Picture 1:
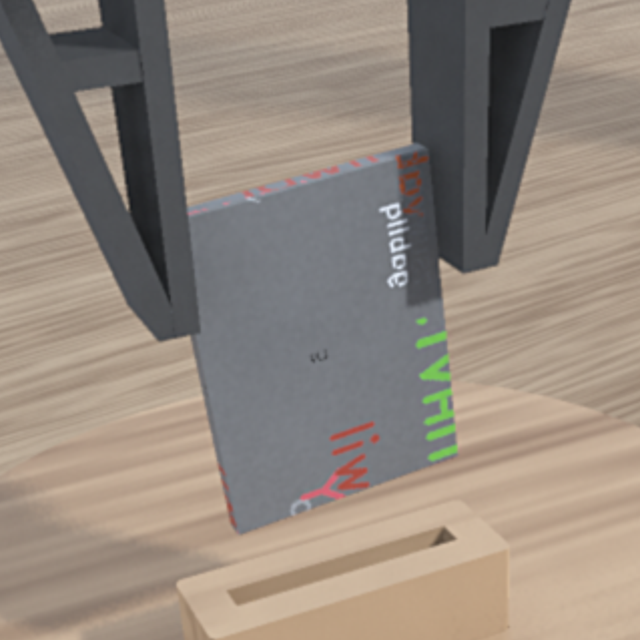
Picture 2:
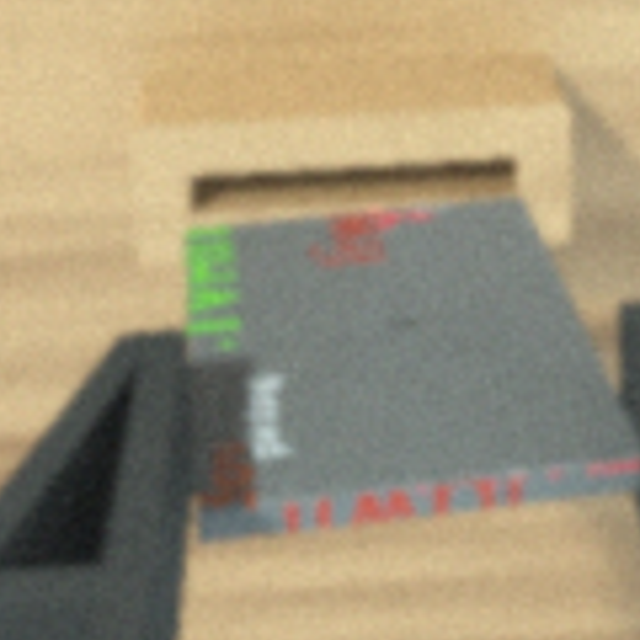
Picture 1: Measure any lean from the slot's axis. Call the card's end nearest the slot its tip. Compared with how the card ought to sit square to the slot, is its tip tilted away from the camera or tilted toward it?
Away from the camera

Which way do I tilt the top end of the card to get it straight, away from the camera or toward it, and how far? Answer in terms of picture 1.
Away from the camera, 2 degrees

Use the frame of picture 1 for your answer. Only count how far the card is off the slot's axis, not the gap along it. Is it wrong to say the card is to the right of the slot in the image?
No

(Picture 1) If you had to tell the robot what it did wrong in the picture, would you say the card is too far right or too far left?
I'd say it's too far right.

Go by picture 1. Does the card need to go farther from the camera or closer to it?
Farther from the camera, by 1.5 mm.

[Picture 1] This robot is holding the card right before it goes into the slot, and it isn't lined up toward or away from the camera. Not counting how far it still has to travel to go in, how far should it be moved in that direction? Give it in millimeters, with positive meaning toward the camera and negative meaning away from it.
-1.5 mm

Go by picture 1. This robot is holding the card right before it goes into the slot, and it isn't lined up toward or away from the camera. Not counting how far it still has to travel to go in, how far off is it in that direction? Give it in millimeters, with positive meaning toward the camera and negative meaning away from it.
+1.5 mm

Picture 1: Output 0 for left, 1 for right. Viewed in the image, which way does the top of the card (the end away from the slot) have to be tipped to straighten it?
1

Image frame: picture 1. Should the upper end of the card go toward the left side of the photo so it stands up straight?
No
